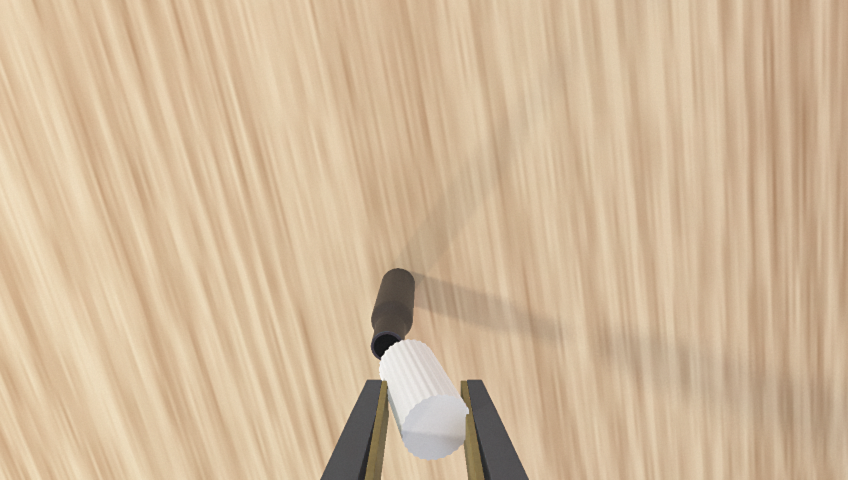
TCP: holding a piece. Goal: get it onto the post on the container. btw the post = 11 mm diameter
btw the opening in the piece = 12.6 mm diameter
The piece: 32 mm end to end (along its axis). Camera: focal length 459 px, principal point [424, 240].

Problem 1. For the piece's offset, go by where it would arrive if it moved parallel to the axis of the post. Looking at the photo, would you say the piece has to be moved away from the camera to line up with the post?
Yes
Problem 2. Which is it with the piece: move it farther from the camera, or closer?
Move it farther from the camera, 1 mm.
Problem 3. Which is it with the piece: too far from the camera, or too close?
Too close to the camera, 1 mm.
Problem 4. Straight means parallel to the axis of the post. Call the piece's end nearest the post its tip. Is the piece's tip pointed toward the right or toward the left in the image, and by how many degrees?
Toward the left, 15°
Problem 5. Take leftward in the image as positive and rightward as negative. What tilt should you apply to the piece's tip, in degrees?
-15°
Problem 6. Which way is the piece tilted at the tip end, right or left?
Left
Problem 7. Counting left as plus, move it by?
7 mm
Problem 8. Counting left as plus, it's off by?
-7 mm
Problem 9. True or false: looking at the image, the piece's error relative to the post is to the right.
True
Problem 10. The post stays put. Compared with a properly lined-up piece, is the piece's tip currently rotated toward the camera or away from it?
The tip is rotated 2° away from the camera.
